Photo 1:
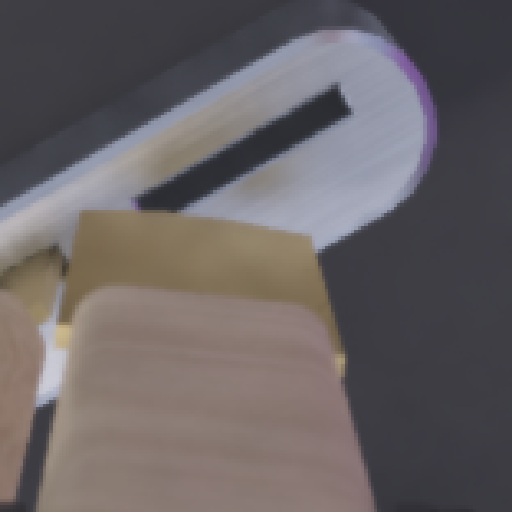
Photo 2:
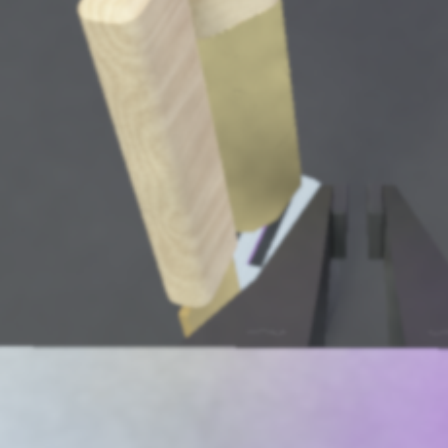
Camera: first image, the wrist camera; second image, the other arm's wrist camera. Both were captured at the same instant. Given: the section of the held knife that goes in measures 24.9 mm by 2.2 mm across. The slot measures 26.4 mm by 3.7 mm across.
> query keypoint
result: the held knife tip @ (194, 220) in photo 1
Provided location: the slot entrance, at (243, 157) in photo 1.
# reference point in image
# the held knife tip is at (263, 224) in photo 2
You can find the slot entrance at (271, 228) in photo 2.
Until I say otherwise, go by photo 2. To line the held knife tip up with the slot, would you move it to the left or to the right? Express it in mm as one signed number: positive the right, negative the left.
1.9
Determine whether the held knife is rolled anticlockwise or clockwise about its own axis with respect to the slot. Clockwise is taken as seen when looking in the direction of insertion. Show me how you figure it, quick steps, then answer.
Across its tip, its midline runs from (251, 231) to (275, 218)
Matched to the slot, that would run from (258, 235) to (268, 214)
So it's rolled about 36° clockwise
Final answer: clockwise
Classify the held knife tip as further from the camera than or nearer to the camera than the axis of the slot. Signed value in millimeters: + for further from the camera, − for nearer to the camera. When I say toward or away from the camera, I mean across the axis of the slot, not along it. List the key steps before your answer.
Tip at (263, 224), slot at (271, 228)
Gap along the axis ≈ 11.2 mm
Pushed straight in, it lands at (268, 250)
Its miss has a component of 21.4 px nearer to the camera
Scale that way ≈ 2.83 px/mm
Offset = 21.4 / 2.83 = 7.6 mm
Final answer: -7.6
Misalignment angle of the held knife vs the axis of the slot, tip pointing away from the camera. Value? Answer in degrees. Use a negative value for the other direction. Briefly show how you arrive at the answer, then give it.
Tip at (263, 224)
50 mm back along its center line: (240, 85)
If it were straight, that would be at (240, 85)
The difference has a component of 0.0 px nearer to the camera
At about 3.01 px/mm, that's 0.0 / 3.01 = 0.0 mm
Its rear end leans asin(0.0 / 50) = 0° that way
Final answer: 0
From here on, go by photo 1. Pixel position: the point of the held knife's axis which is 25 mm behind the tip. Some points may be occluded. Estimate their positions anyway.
(195, 260)
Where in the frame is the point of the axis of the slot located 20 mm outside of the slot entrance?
(247, 183)
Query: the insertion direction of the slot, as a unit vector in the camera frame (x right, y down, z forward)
[0.00, -0.28, 0.96]
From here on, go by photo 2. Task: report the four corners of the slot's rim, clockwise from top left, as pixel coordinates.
(281, 192), (293, 194), (260, 266), (248, 263)
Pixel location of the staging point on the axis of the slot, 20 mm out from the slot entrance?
(263, 180)
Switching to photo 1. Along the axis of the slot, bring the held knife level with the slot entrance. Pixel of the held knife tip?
(193, 204)
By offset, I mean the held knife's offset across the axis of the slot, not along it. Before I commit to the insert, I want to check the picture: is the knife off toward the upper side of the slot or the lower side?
It's off toward the lower side in the picture.
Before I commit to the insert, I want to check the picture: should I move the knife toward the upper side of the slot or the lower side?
Move it toward the upper side in the picture.
